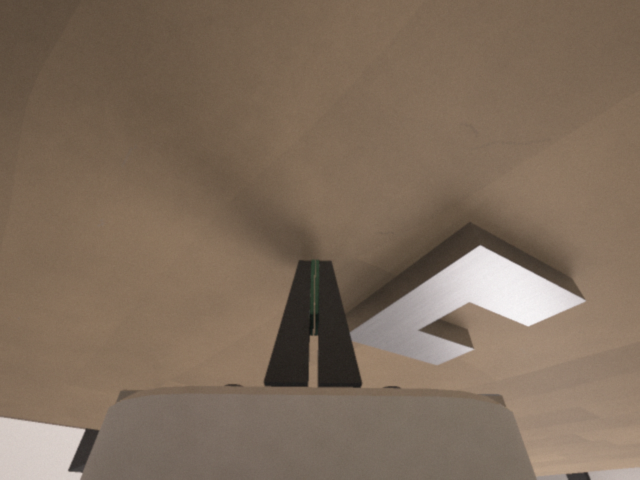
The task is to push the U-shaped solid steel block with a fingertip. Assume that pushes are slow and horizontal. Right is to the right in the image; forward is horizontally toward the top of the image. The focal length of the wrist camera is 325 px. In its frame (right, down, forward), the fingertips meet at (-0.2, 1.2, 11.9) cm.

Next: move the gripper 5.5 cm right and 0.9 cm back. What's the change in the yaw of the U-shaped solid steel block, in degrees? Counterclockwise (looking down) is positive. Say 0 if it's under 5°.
-19

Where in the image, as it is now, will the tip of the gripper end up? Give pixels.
(459, 286)

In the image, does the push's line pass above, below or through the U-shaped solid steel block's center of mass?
Above it

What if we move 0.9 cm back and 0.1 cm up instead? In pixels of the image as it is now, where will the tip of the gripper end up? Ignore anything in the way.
(315, 288)

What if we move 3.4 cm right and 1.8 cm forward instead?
(419, 240)
